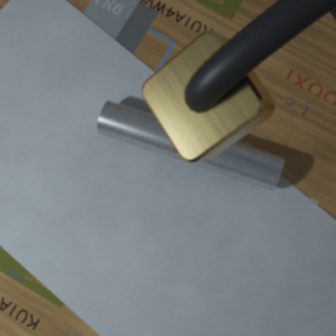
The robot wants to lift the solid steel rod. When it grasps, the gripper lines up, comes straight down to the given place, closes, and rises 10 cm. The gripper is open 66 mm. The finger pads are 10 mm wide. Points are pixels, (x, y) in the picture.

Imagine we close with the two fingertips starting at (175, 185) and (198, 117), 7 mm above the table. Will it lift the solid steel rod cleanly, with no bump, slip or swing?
Yes
